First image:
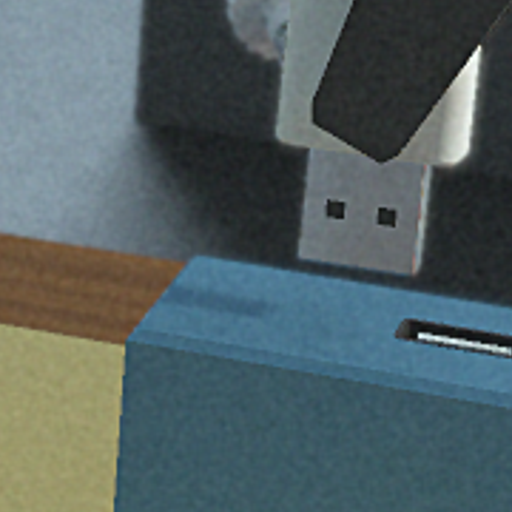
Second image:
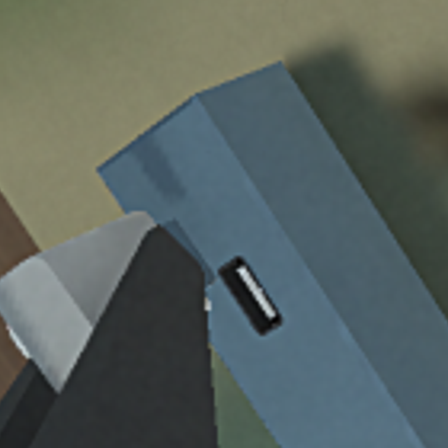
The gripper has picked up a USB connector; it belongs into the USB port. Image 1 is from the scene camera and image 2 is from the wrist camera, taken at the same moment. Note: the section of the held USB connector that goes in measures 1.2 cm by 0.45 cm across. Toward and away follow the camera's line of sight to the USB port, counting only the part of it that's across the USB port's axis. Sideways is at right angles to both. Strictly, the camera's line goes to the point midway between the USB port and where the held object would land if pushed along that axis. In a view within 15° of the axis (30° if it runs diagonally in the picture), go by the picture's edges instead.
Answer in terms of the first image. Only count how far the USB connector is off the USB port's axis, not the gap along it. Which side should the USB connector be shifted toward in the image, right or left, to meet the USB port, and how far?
Right, 11.3 mm
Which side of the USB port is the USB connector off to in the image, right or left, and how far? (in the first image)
Left, 11.3 mm
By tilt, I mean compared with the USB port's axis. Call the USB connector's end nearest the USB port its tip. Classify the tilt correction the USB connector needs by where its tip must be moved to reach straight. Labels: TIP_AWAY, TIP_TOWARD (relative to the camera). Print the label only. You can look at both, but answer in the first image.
TIP_AWAY
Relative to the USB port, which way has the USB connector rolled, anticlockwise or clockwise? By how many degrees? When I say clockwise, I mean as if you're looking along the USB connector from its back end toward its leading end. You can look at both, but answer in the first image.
2° anticlockwise
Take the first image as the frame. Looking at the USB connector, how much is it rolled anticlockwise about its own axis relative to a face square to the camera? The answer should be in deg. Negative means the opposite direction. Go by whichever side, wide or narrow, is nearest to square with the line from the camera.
-8
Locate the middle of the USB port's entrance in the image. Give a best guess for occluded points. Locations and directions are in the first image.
(463, 339)
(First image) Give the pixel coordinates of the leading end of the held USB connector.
(358, 264)
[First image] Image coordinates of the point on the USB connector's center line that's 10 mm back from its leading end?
(369, 168)
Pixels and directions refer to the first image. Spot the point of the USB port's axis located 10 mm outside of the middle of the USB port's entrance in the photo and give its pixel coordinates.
(472, 246)
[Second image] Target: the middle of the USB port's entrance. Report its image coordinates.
(250, 296)
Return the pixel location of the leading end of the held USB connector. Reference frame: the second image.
(186, 255)
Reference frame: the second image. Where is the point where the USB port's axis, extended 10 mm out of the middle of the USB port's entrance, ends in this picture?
(221, 317)
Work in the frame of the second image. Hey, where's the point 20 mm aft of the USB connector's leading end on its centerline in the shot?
(133, 286)
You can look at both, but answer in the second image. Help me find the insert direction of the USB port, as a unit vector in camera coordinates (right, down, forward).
[0.37, -0.34, 0.86]
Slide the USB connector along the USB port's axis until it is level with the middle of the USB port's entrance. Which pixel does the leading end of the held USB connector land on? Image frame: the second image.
(207, 243)
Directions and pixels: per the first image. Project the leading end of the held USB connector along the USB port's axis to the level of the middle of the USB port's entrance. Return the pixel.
(353, 325)
